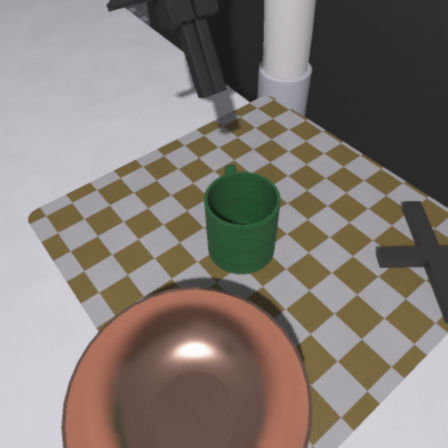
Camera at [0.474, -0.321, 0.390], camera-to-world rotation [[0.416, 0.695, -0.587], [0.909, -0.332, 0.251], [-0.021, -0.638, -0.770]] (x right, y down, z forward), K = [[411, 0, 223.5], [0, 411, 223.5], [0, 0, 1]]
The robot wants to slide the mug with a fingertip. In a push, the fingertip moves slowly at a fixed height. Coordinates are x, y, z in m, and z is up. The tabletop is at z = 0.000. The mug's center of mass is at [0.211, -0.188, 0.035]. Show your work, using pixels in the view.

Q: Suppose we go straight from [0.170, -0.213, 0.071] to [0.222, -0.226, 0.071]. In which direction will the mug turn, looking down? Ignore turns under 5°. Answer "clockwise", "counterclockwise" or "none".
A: Center of mass: [240, 223]
Path: [203, 184] to [211, 220]
Looking along the push, its line passes 0.034 m right of the center of mass.
Pushing on the right turns it counterclockwise.
Answer: counterclockwise
